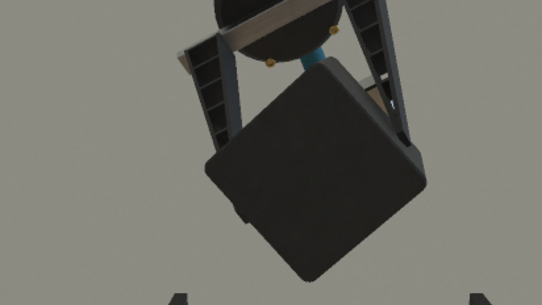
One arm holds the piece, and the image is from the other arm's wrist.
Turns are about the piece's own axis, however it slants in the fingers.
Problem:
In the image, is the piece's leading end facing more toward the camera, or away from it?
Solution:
toward
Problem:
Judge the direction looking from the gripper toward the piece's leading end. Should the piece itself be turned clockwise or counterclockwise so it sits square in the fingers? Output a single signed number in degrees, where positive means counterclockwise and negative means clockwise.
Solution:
15
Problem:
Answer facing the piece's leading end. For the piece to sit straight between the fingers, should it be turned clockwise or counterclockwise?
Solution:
clockwise
